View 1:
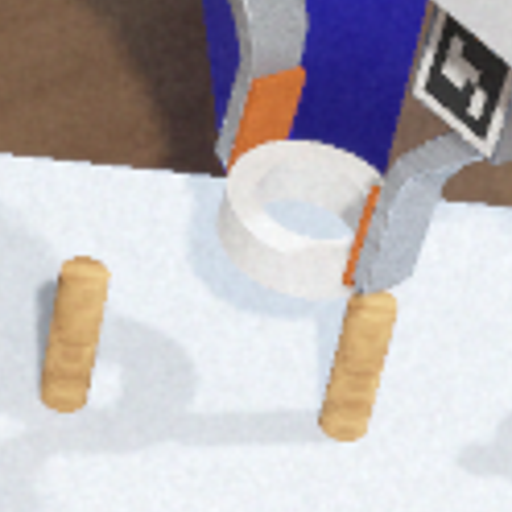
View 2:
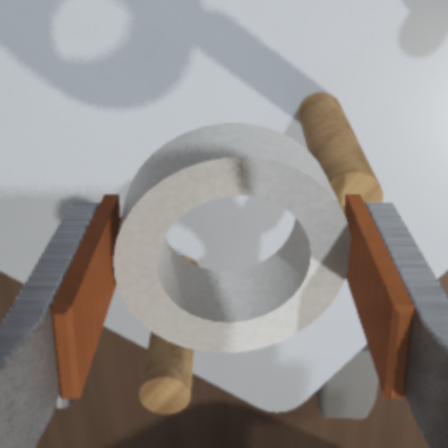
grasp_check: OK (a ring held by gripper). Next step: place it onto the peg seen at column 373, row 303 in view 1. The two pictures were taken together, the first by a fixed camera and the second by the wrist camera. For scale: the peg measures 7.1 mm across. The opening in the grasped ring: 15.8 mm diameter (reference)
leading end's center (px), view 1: (300, 238)
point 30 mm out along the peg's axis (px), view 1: (416, 133)
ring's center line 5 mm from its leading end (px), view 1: (309, 213)
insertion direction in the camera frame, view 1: [-0.07, 0.74, 0.67]
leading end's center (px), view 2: (229, 215)
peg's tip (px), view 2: (353, 198)
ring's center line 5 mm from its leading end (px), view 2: (232, 245)
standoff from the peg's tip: 1.1 mm
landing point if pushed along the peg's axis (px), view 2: (229, 209)
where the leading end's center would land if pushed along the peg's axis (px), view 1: (299, 245)
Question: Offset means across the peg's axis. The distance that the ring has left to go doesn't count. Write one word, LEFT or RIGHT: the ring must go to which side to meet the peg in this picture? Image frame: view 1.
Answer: RIGHT
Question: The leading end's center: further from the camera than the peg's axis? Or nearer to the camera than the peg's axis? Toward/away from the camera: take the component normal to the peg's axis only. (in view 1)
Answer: further
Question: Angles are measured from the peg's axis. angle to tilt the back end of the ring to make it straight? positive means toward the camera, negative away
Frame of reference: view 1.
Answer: -3°
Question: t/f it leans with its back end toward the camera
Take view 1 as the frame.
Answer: true
